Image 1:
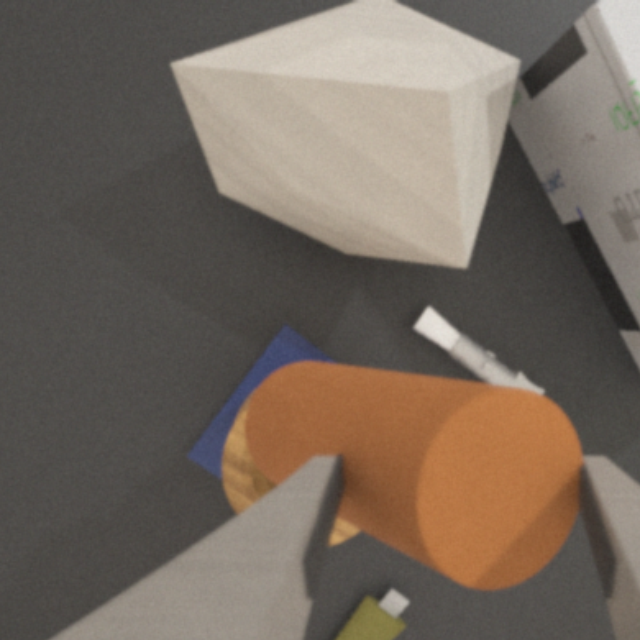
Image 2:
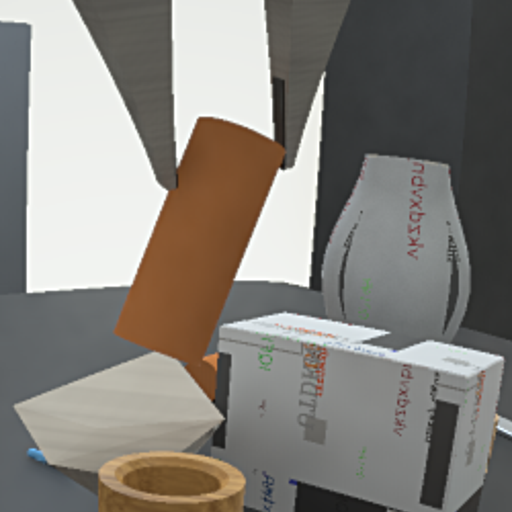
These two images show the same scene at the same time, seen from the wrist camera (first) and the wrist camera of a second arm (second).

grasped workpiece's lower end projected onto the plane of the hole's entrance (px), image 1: [305, 407]
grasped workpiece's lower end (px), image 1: [309, 427]
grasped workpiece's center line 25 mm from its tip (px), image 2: [190, 263]
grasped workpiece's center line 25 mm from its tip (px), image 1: [368, 446]
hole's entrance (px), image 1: [308, 469]
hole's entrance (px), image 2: [172, 475]
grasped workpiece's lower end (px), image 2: [156, 349]
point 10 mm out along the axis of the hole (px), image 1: [310, 478]
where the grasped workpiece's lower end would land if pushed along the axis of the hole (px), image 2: [151, 457]
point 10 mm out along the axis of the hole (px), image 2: [174, 439]

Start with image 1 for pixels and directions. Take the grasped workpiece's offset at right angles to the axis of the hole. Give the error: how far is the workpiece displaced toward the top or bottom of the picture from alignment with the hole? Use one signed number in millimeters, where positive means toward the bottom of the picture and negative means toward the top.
-15 mm

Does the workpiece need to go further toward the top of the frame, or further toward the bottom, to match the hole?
Further toward the bottom

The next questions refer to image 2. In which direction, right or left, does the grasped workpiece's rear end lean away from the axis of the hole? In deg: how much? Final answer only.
18° right

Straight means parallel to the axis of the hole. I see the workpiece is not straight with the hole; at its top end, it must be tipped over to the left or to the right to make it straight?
It must be tipped to the left.
